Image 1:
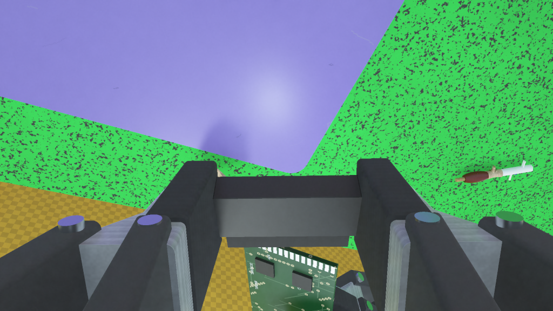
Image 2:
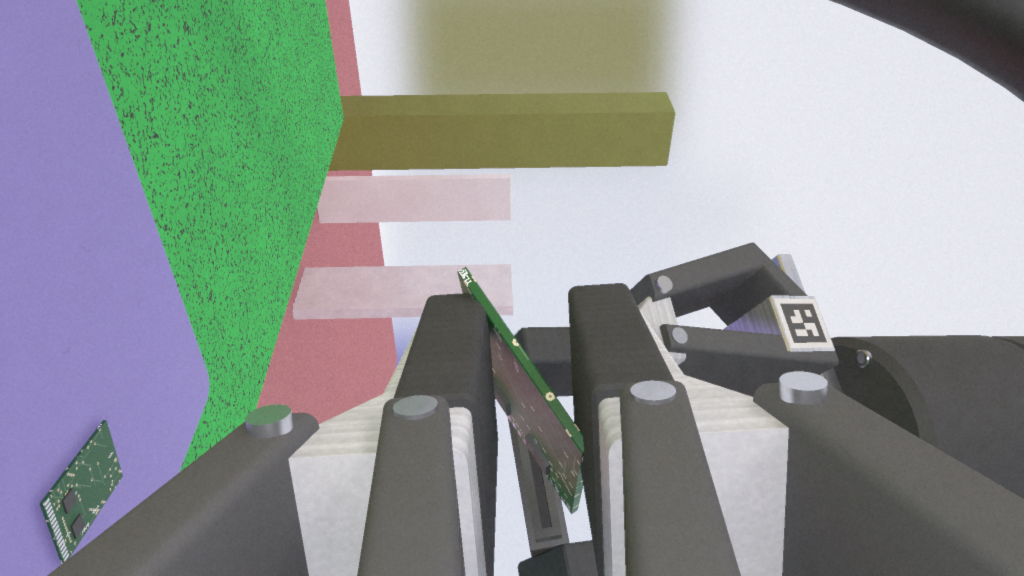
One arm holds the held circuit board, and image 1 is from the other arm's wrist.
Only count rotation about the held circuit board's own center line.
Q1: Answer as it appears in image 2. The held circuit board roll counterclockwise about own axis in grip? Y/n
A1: yes
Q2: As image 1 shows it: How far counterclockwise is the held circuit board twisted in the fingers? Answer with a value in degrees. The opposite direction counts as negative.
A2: -29.7
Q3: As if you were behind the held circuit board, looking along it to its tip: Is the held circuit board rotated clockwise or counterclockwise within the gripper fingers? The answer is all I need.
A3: counterclockwise
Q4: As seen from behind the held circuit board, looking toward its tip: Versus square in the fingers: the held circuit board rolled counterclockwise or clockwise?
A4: counterclockwise
